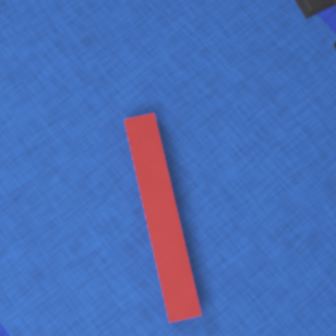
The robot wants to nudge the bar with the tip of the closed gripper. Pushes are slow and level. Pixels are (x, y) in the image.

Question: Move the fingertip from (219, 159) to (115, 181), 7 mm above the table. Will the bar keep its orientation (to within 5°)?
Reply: No.

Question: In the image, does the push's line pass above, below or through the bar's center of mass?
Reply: Above it

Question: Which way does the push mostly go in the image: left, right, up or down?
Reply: left
